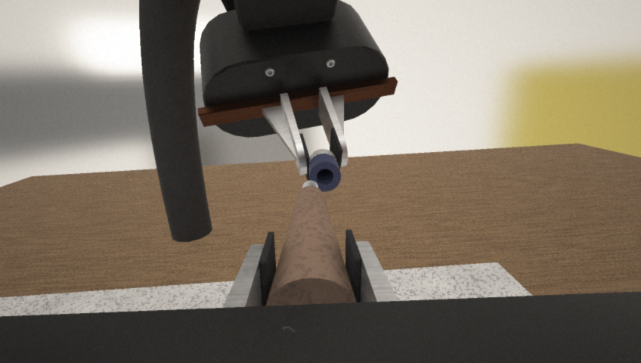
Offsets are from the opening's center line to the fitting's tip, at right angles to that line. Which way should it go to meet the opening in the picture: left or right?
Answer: Right

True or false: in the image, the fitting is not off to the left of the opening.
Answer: False

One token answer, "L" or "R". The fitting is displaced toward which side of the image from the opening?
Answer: L

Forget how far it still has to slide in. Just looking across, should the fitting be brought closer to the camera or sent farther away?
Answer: closer

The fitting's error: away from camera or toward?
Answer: Away from the camera.
